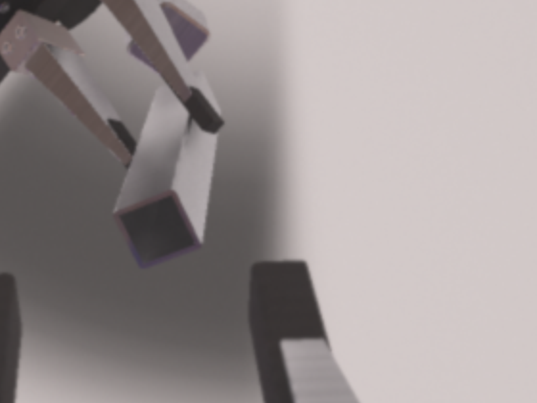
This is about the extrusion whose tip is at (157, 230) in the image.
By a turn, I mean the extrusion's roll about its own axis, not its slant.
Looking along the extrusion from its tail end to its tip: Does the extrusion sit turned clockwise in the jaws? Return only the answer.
No
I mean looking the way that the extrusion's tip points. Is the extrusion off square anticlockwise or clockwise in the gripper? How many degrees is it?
Anticlockwise, 24.2°
